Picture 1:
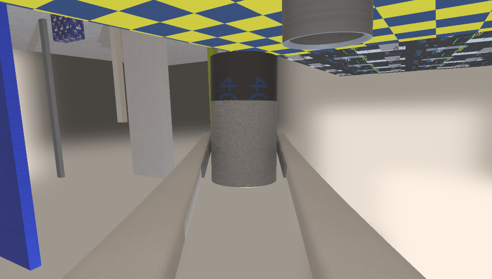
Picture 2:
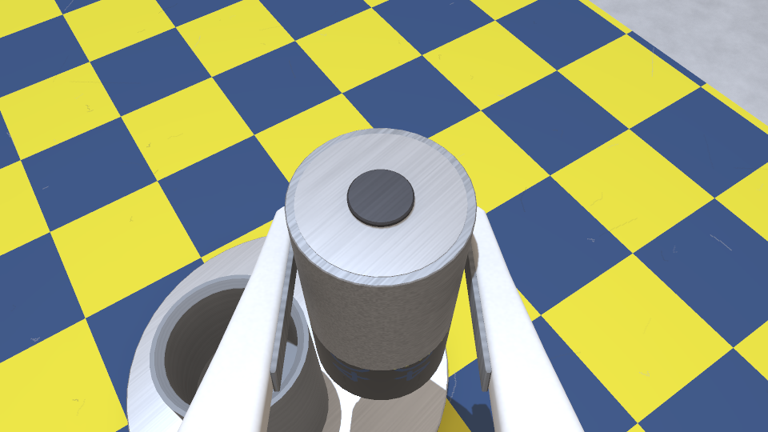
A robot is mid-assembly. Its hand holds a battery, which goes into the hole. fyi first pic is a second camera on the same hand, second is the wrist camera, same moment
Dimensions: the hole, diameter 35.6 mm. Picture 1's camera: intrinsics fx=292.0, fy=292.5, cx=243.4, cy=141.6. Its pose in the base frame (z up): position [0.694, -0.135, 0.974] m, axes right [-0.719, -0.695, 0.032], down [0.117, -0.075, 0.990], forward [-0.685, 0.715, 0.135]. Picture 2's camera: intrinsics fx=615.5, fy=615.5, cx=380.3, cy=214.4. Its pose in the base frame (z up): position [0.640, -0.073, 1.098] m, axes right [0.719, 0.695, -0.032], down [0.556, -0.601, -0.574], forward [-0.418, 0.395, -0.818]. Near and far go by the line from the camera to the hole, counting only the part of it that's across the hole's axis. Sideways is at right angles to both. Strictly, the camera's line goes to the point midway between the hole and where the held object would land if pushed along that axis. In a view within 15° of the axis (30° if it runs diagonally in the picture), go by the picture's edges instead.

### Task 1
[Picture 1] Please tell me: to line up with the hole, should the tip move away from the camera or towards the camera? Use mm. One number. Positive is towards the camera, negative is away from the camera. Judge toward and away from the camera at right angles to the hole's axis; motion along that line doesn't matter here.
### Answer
-6.6

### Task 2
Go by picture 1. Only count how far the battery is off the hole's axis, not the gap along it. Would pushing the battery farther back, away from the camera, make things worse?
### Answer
No

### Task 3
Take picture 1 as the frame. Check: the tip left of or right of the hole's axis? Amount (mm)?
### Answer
left, 39.7 mm

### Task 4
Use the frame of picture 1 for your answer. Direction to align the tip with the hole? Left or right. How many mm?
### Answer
right, 39.7 mm

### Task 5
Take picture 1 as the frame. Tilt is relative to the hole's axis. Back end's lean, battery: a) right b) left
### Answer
b

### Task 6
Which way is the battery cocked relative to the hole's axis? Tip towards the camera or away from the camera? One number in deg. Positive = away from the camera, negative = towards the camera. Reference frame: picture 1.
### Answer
+2

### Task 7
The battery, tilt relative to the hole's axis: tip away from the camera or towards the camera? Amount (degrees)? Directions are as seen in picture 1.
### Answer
away, 2 degrees
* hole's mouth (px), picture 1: [325, 41]
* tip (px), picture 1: [243, 57]
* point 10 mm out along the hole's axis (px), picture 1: [325, 62]
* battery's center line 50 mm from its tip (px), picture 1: [243, 158]
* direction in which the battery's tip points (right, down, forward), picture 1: [0.00, -0.99, -0.10]
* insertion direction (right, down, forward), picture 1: [-0.03, -0.99, -0.14]
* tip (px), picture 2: [380, 335]
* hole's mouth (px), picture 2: [229, 343]
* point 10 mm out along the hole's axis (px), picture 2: [220, 327]
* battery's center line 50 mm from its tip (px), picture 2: [380, 233]
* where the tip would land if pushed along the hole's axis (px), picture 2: [381, 345]
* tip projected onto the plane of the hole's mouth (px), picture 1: [243, 44]
